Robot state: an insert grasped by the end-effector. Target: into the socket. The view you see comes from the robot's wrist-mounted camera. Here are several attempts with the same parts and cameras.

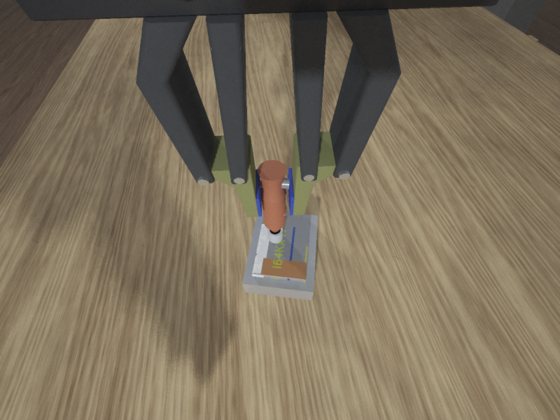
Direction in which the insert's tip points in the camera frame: [0.01, 0.58, 0.81]

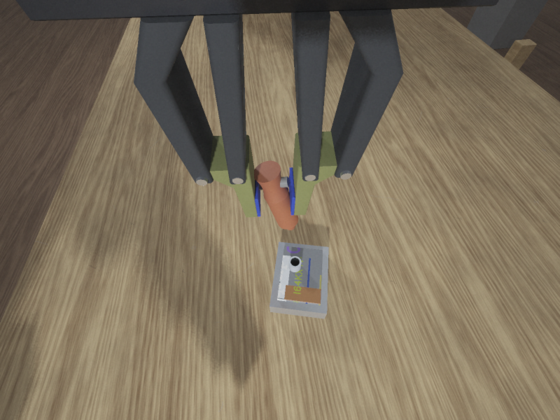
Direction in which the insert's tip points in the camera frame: [0.25, 0.55, 0.80]

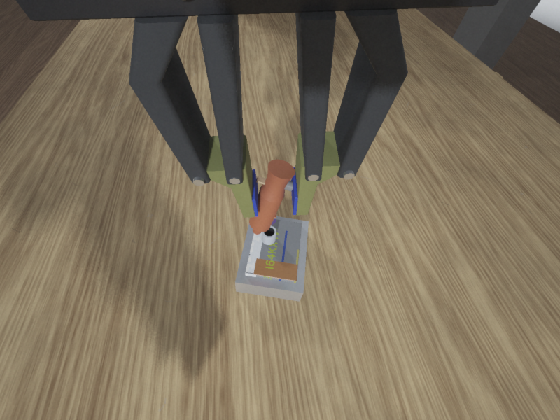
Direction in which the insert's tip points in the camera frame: [-0.29, 0.62, 0.73]
